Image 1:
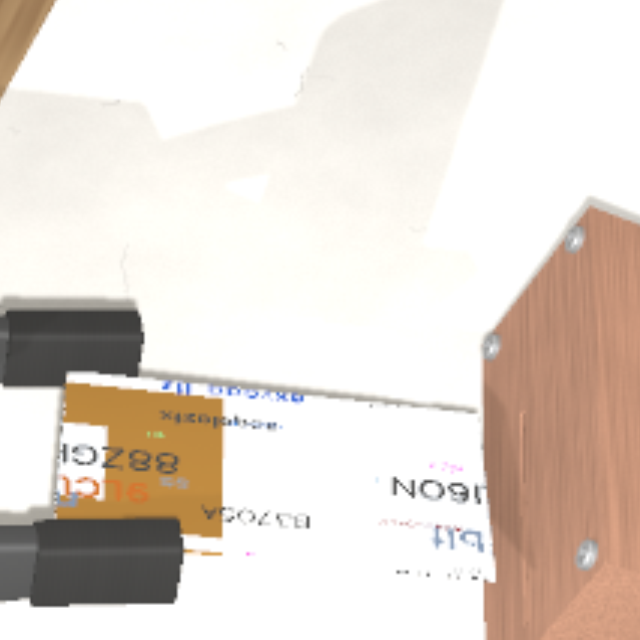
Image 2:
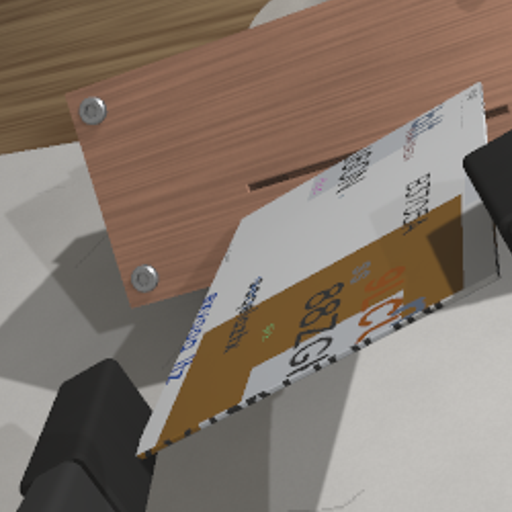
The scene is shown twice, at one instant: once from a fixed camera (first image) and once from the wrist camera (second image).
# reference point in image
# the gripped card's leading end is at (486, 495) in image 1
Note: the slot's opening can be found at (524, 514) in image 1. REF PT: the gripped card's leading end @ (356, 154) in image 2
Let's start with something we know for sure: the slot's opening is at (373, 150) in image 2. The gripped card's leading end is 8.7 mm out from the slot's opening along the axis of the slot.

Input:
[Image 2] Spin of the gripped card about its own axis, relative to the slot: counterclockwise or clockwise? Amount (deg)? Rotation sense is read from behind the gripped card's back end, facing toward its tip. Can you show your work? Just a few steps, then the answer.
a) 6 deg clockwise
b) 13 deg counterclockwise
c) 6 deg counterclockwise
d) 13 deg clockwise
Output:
Across its tip, its midline runs from (248, 217) to (474, 87)
Matched to the slot, that would run from (235, 192) to (486, 114)
So it's rolled about 13° counterclockwise
Answer: b
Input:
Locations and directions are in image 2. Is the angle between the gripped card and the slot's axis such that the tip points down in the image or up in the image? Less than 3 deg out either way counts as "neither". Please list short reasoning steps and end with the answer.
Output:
Tip at (356, 154)
50 mm back along its center line: (331, 258)
If it were straight, that would be at (296, 171)
The difference has a component of 87.5 px down in the image
At about 6.55 px/mm, that's 87.5 / 6.55 = 13.4 mm
Its back end leans asin(13.4 / 50) = 16° that way, so its tip points up in the image
Answer: up
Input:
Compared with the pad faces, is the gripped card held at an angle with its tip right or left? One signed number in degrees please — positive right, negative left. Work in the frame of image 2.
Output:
9
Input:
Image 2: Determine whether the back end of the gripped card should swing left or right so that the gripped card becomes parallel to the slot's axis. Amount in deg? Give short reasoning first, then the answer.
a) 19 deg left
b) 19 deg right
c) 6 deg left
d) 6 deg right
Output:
Tip at (356, 154)
50 mm back along its center line: (331, 258)
If it were straight, that would be at (296, 171)
The difference has a component of 33.5 px right
At about 6.44 px/mm, that's 33.5 / 6.44 = 5.2 mm
Its back end leans asin(5.2 / 50) = 6° that way, so its tip points left
Answer: c
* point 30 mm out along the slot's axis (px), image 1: (392, 470)
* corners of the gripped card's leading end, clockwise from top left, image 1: (478, 417), (496, 574), (495, 577), (478, 421)
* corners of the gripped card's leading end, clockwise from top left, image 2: (247, 215), (473, 85), (475, 89), (250, 218)
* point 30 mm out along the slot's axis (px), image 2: (343, 158)
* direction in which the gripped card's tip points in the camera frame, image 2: [0.17, -0.39, 0.91]
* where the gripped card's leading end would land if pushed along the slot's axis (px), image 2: (364, 152)
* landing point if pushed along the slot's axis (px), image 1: (524, 507)
